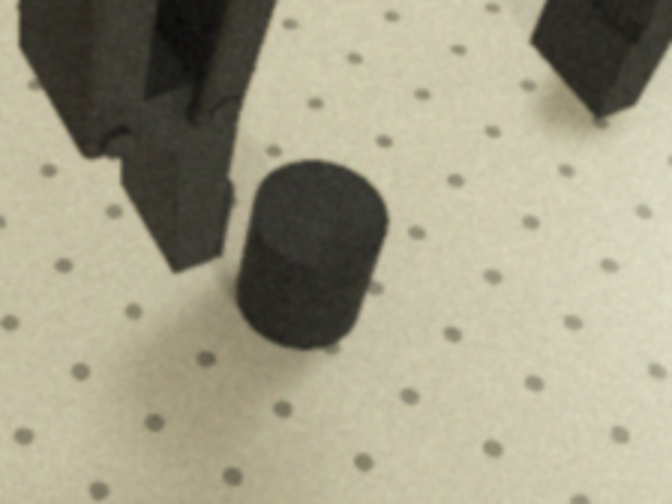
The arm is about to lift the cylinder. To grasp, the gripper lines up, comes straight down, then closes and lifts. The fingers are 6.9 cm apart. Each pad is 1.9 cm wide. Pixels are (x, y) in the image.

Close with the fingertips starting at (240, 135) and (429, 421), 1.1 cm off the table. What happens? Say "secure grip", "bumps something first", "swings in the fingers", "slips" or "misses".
secure grip
